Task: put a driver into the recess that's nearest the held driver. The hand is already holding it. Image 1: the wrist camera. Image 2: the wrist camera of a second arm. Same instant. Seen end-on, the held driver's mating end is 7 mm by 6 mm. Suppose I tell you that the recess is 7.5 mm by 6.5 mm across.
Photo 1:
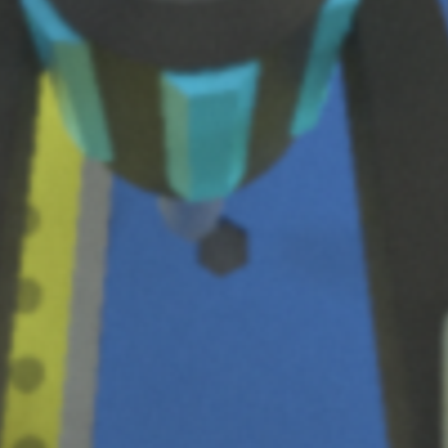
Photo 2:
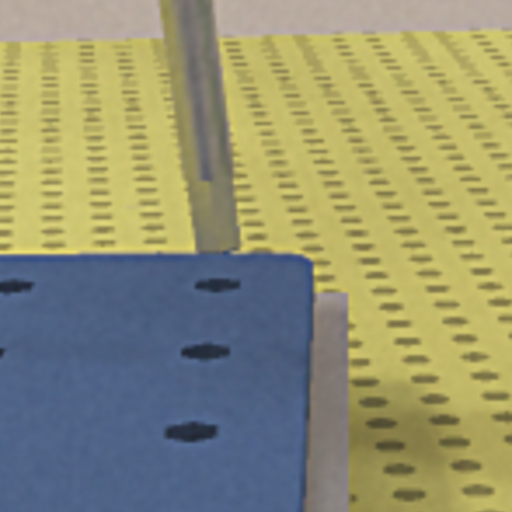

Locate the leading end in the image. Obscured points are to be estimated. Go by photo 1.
(190, 212)
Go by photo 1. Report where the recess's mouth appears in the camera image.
(221, 246)
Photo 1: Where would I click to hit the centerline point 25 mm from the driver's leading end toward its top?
(190, 178)
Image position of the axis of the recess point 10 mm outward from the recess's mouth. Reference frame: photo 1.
(214, 232)
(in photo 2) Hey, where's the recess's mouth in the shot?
(205, 351)
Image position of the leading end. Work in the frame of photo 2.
(219, 249)
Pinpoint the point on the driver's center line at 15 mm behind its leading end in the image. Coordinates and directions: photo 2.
(204, 137)
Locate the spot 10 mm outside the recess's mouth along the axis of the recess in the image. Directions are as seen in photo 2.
(203, 280)
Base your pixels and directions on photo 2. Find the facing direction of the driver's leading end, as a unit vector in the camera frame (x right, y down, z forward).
[0.10, 0.94, 0.33]
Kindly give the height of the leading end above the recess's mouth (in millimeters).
14.7
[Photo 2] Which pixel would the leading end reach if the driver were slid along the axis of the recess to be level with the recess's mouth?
(222, 354)
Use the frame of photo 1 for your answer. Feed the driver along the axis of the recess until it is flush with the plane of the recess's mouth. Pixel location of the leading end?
(203, 234)
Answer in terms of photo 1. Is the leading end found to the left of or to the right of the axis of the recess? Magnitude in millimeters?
2.2 mm left
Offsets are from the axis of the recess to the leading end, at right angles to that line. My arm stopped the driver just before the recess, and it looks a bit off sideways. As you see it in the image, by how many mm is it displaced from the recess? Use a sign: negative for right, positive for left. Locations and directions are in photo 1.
+2.2 mm
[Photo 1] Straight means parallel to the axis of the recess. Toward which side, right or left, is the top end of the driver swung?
right
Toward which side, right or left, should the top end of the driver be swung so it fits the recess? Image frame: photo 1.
left
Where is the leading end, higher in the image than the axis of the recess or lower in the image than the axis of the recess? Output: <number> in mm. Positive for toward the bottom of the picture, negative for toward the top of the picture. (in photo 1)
-1.4
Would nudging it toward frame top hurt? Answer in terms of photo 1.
Yes
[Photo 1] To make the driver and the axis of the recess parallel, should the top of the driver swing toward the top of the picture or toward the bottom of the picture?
up
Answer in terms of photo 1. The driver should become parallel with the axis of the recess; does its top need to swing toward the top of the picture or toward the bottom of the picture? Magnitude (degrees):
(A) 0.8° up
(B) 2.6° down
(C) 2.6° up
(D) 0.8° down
C
